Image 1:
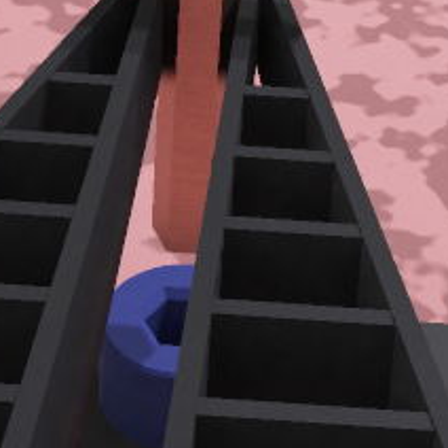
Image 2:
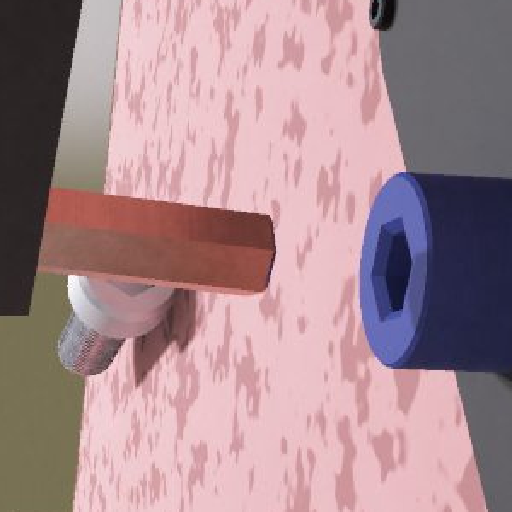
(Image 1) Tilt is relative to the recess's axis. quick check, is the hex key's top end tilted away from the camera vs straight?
no
